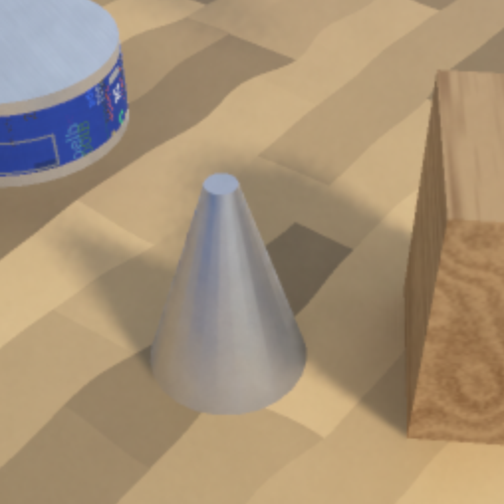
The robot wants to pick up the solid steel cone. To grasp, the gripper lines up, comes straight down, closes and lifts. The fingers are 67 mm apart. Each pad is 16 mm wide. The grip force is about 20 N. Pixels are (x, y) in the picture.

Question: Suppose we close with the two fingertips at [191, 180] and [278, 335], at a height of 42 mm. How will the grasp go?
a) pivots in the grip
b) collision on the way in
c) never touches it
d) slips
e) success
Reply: e
